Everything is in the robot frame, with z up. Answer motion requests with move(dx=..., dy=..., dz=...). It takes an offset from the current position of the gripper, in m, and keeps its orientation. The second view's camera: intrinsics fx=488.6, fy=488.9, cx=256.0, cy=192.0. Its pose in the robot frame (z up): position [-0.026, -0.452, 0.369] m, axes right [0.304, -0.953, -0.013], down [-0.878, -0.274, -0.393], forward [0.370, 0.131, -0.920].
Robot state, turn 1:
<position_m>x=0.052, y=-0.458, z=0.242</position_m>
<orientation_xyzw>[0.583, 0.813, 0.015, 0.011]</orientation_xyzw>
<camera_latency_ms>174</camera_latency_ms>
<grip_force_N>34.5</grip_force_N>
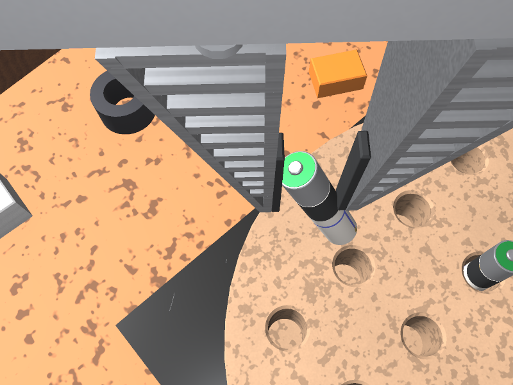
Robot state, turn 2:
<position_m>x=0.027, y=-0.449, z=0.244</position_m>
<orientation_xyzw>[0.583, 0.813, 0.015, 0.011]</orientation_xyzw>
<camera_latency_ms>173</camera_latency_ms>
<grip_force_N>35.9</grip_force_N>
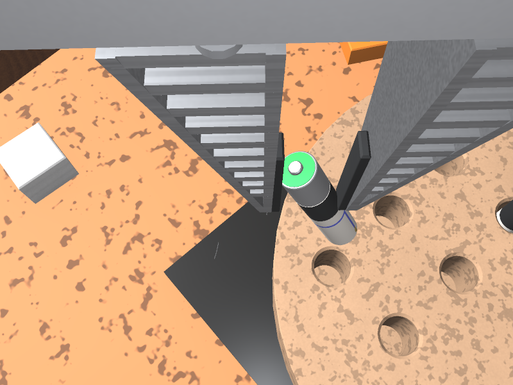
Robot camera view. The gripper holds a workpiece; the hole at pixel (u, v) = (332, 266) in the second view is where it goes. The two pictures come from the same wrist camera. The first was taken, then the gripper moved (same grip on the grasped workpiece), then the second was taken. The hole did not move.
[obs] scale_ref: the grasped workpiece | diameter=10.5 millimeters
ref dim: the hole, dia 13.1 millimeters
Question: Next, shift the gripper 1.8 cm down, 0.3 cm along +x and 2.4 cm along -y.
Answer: move(dx=0.003, dy=-0.024, dz=-0.018)
